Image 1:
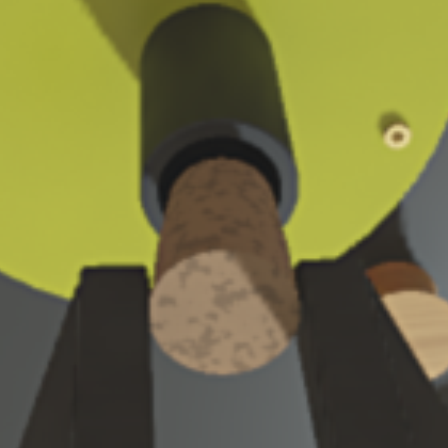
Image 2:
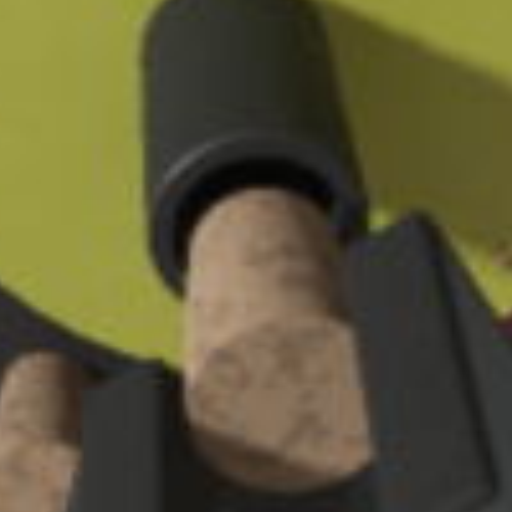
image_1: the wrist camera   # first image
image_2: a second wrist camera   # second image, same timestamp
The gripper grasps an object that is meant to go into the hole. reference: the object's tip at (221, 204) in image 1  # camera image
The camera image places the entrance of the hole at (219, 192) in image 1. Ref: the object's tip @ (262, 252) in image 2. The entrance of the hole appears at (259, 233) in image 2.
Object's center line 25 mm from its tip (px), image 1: (223, 309)
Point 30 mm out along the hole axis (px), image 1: (232, 318)
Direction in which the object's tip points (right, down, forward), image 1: [0.04, -0.57, 0.82]
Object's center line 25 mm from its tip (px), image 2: (292, 399)
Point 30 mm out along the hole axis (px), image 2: (284, 414)
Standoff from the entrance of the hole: 3 mm
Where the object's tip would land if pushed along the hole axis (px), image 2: (259, 234)
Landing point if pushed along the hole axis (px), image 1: (219, 191)
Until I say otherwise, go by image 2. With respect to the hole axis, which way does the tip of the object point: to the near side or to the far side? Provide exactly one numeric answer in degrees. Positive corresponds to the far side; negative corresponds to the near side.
1
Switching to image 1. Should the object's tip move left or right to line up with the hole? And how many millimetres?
0 mm
